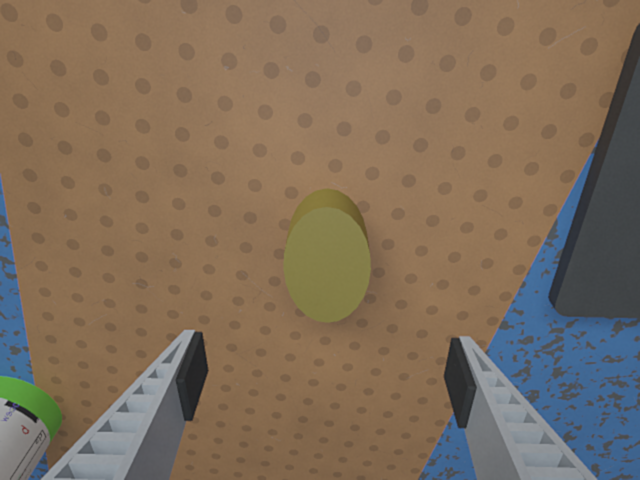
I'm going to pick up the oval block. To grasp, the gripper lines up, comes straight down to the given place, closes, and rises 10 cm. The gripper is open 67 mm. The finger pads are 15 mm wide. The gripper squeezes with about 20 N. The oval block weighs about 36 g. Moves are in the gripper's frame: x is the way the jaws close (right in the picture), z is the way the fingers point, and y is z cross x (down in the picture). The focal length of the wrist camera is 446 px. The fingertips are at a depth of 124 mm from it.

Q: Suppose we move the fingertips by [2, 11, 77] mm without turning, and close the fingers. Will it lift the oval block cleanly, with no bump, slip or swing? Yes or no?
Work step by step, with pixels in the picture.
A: Open fingertips: [256, 244] and [409, 247]
Their height above the table: 23 mm
Way in: clear.
Between the pads: nothing. They close 3 mm short of it.
Answer: No
